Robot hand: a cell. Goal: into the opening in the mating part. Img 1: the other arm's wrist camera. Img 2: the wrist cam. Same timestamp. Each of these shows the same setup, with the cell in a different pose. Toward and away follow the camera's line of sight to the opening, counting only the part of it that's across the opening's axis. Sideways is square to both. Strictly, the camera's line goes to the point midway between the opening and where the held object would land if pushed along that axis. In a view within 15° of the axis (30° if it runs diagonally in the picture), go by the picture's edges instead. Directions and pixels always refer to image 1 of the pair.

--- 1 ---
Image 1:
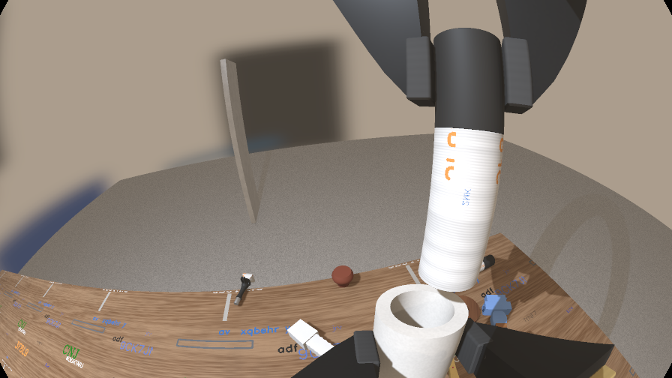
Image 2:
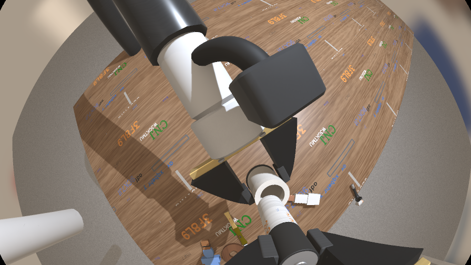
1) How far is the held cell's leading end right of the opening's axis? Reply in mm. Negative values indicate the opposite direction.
5.7
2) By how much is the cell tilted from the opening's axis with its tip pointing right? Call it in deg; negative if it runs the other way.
-3
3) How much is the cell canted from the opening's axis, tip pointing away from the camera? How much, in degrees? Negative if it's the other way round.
5

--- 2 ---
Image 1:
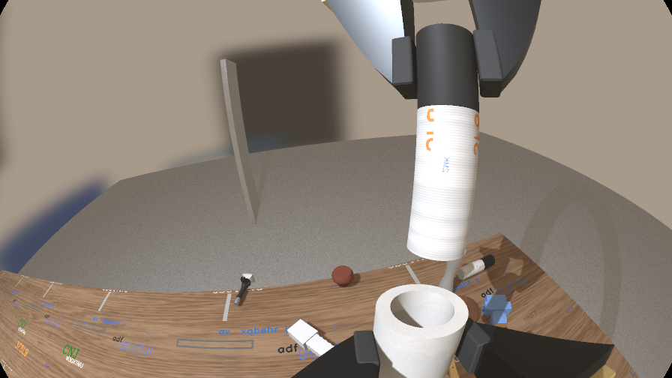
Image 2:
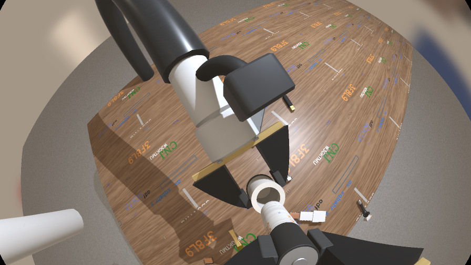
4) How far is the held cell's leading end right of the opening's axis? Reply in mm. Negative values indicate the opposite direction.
1.0
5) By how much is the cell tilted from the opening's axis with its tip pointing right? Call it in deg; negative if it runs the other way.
-3
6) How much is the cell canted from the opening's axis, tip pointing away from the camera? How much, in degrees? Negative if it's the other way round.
0
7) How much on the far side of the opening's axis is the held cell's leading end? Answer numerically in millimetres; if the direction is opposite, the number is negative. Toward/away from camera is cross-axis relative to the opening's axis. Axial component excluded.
5.8
